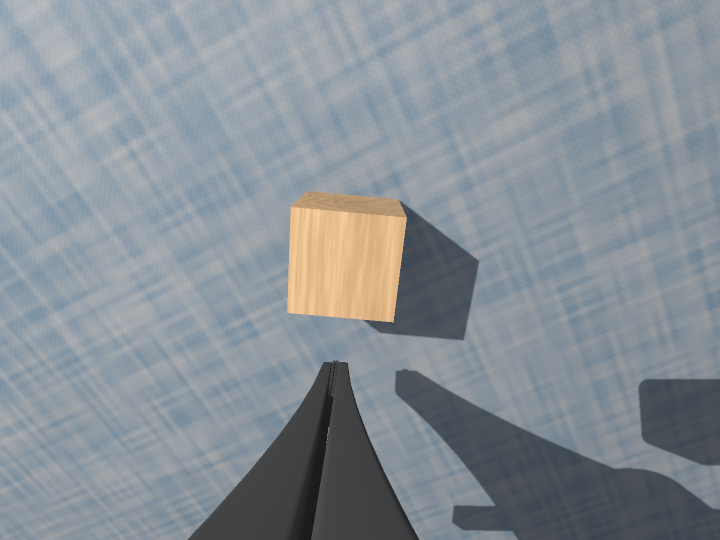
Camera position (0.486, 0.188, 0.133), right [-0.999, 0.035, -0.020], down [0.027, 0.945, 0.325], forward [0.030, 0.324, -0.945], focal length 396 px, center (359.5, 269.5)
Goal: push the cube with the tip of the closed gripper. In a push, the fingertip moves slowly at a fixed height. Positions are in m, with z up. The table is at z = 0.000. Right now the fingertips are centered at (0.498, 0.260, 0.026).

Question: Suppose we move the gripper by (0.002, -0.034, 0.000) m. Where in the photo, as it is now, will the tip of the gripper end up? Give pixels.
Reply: (323, 273)

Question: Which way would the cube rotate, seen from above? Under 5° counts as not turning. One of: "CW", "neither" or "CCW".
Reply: CW

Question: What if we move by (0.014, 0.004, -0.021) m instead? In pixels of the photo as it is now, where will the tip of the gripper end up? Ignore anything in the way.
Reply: (302, 352)

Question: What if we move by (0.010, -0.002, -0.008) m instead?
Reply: (308, 356)

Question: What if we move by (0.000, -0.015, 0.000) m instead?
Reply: (333, 331)

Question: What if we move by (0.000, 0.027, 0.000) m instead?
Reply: (340, 444)

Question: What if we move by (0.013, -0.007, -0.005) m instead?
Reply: (297, 348)
